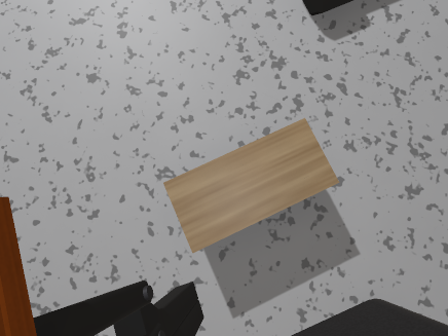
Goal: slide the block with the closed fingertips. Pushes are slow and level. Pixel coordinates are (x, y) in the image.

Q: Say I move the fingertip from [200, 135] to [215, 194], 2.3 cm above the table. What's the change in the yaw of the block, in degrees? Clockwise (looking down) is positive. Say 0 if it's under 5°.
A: -27
